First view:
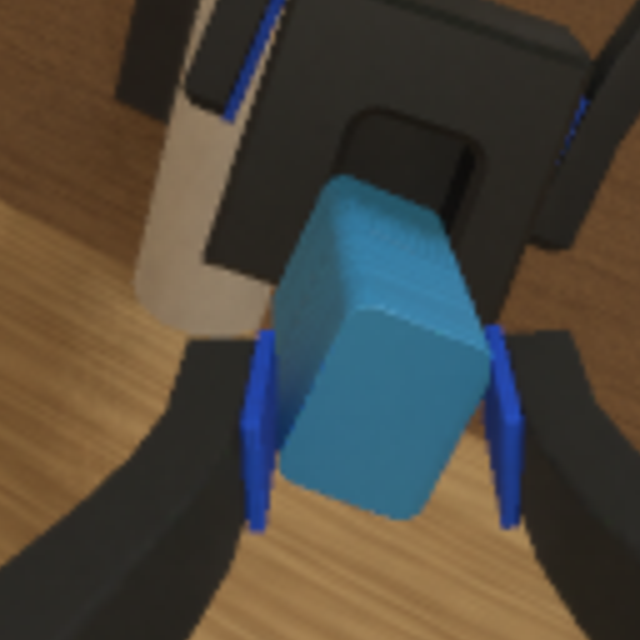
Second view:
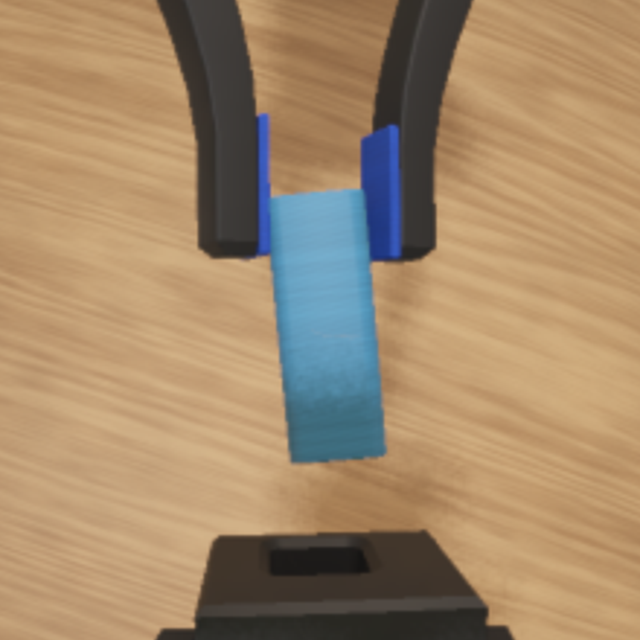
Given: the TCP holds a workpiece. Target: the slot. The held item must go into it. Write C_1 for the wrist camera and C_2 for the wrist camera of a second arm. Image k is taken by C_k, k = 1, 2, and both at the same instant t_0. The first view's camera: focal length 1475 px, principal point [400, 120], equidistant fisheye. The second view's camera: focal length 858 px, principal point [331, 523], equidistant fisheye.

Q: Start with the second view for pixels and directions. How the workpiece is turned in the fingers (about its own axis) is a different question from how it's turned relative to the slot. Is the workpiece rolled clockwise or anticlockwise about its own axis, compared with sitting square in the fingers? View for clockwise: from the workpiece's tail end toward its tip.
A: Clockwise
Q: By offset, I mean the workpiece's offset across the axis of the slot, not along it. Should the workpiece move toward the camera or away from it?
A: toward
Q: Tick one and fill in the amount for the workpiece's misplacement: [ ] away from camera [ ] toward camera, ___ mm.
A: Away from camera, 4.4 mm
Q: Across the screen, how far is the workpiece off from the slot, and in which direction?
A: 3.5 mm to the right
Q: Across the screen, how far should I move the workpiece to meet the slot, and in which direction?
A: 3.5 mm to the left
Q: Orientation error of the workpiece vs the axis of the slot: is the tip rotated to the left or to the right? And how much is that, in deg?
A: Right, 5°
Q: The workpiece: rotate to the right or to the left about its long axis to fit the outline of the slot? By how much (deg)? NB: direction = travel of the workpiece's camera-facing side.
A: Right, 6°
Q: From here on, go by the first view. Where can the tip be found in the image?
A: [356, 266]
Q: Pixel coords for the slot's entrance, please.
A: [396, 206]
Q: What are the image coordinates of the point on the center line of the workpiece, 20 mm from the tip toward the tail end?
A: [369, 332]
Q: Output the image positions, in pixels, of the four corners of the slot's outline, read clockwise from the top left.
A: [362, 112], [482, 151], [428, 296], [311, 259]
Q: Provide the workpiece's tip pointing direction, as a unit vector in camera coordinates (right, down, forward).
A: [-0.10, -0.25, 0.96]
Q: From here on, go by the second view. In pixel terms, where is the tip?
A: [339, 451]
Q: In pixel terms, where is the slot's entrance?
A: [318, 554]
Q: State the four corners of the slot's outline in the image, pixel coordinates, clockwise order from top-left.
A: [268, 540], [360, 537], [375, 570], [268, 573]
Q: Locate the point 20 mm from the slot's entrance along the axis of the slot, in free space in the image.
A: [316, 429]
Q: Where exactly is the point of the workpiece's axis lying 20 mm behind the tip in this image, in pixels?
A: [327, 326]
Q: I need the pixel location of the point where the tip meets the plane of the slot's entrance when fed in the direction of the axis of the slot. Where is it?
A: [339, 547]
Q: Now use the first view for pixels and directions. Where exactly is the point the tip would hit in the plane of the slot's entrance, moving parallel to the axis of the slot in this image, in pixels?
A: [357, 226]
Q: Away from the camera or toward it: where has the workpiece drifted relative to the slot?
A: Away from it
